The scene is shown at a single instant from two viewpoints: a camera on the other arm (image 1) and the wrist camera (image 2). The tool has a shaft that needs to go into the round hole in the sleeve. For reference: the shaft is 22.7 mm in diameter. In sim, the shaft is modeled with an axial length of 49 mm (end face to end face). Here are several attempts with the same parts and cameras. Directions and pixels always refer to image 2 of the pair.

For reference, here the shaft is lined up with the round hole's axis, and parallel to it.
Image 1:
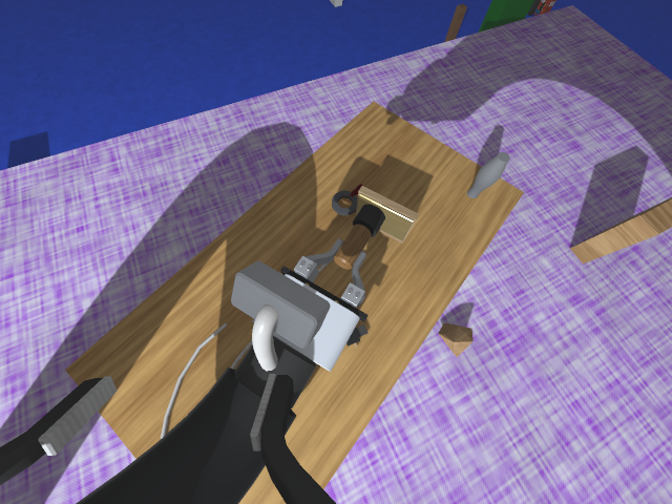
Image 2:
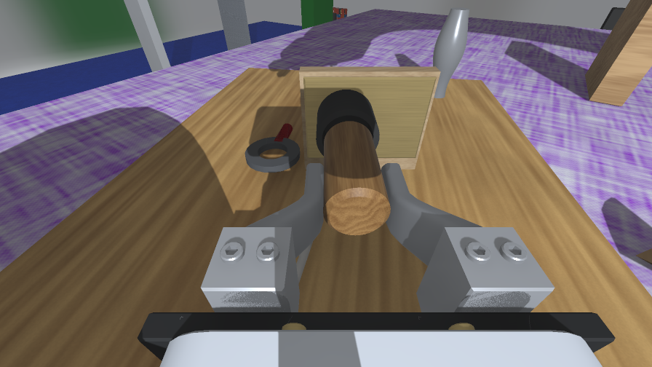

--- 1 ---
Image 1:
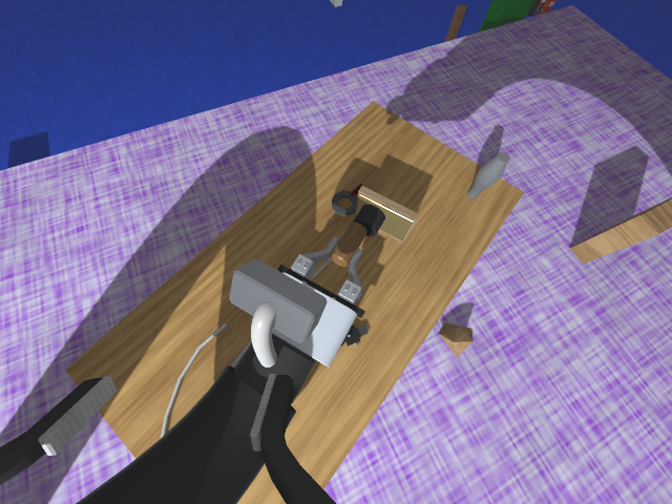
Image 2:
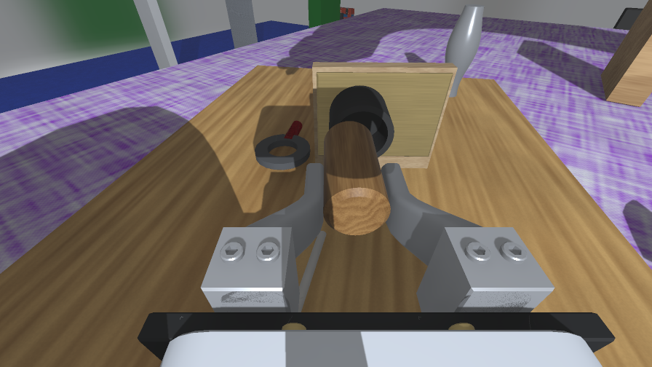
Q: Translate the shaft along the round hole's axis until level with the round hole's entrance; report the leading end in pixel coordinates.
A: (347,140)

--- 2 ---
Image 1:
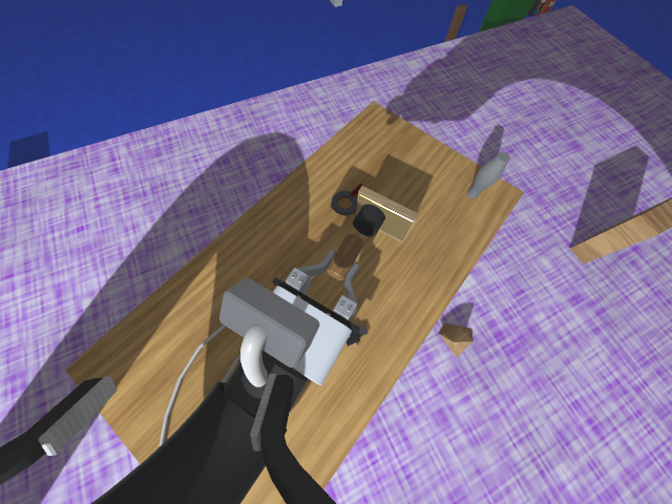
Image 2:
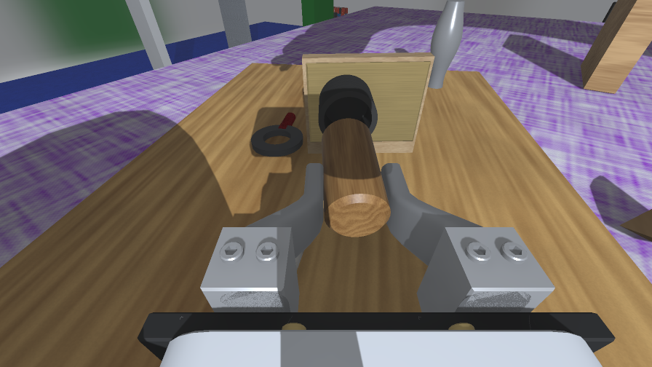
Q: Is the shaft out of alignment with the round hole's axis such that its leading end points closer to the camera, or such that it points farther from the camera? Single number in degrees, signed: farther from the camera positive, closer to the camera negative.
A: -5
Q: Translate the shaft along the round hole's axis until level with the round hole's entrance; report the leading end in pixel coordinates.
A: (344,121)

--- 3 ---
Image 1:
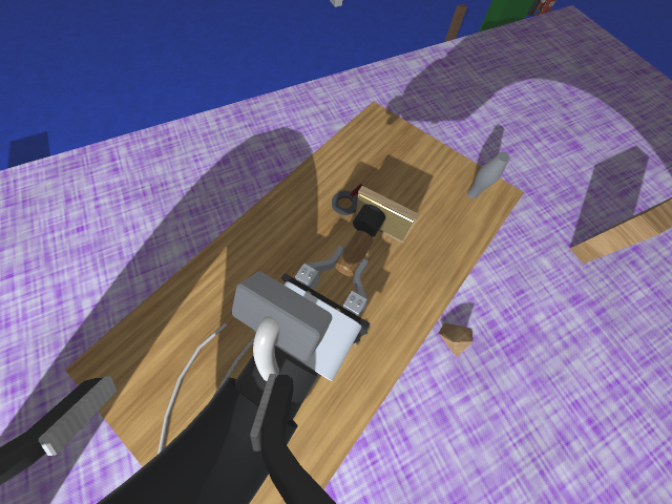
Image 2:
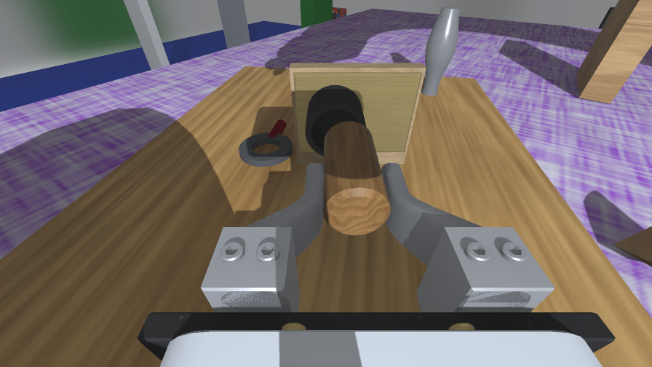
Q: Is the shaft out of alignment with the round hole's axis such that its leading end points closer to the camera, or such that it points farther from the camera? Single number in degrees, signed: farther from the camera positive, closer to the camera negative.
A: 0
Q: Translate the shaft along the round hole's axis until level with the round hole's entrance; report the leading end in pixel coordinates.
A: (346,132)
